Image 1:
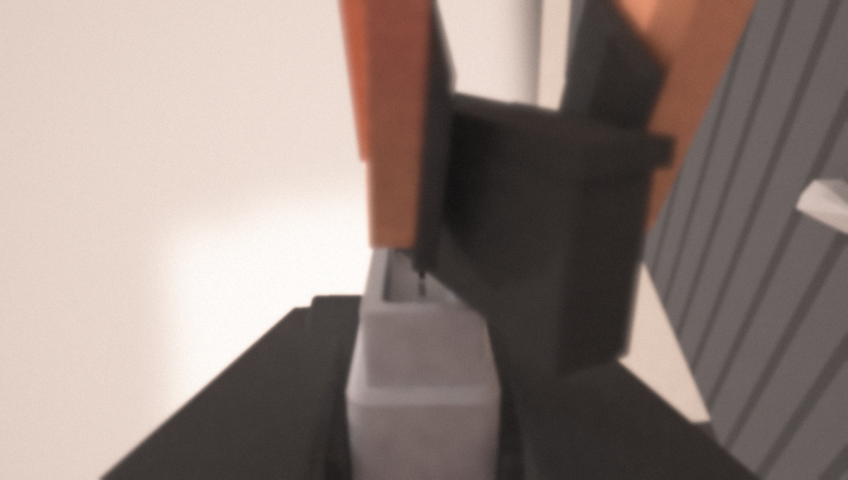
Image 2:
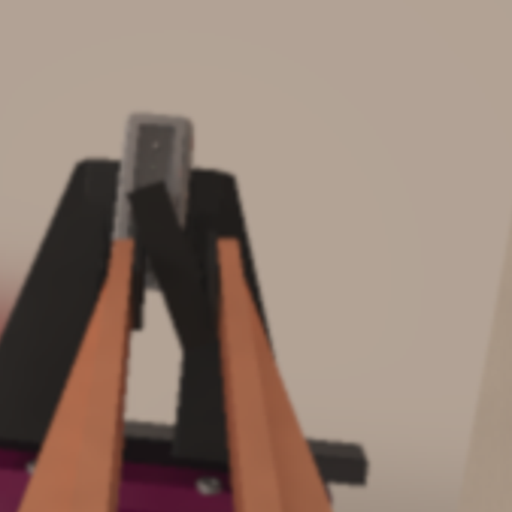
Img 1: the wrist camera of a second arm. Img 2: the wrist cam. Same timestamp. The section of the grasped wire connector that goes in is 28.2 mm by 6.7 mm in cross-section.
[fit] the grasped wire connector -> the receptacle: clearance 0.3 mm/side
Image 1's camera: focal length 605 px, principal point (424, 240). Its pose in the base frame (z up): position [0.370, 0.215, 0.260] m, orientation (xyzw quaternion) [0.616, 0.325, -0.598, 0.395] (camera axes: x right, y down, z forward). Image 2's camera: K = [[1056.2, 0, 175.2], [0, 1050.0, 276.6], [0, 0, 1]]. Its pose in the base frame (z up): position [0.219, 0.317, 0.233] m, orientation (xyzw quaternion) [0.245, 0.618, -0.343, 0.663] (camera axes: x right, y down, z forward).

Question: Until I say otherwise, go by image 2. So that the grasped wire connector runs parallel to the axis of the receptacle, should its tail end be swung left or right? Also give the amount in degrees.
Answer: left, 1°
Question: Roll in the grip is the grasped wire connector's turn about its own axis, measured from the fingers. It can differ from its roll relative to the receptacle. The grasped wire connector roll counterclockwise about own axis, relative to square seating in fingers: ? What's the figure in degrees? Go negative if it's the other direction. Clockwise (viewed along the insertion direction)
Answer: 20
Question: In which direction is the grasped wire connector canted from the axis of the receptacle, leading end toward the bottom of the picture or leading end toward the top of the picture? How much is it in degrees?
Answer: 0°
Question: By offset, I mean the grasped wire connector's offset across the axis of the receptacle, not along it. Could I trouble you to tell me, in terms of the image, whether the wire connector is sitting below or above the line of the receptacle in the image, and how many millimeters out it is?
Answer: Below, 13 mm
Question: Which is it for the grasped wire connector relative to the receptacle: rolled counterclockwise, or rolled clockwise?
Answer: counterclockwise
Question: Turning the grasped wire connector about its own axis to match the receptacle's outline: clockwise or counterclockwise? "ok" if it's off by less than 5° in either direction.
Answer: clockwise
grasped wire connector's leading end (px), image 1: (487, 291)
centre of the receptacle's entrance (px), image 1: (421, 244)
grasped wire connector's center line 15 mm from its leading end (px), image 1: (496, 119)
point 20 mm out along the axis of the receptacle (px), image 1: (419, 50)
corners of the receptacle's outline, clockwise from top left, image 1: (393, 206), (448, 205), (464, 302), (380, 303)
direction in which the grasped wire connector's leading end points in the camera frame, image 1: [-0.01, 0.94, 0.33]
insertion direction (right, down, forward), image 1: [0.01, 0.94, 0.34]
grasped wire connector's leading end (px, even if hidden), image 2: (173, 267)
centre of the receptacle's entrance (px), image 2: (149, 198)
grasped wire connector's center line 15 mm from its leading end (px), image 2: (173, 266)
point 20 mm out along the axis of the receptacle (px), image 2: (144, 189)
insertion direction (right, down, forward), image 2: [0.02, 0.01, 1.00]
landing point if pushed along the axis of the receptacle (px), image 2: (173, 267)
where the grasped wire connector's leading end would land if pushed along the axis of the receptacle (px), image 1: (487, 293)
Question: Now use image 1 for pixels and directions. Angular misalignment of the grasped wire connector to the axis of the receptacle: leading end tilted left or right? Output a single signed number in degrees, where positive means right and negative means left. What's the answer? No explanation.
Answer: -1
